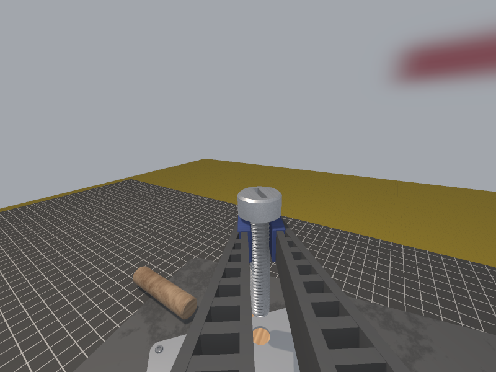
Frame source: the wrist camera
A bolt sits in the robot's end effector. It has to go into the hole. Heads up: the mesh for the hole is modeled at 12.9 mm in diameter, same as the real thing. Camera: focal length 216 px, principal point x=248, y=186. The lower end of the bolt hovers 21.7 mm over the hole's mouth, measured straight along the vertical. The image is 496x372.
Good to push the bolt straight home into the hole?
Yes. It's lined up and straight, so slide it straight in.
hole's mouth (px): x=260, y=335
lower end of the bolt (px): x=260, y=309
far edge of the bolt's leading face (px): x=260, y=302
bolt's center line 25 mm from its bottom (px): x=260, y=276
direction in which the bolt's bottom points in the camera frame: [0.02, 0.95, 0.31]
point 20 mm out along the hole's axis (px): x=260, y=311
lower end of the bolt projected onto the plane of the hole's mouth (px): x=260, y=335
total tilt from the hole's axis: 0°
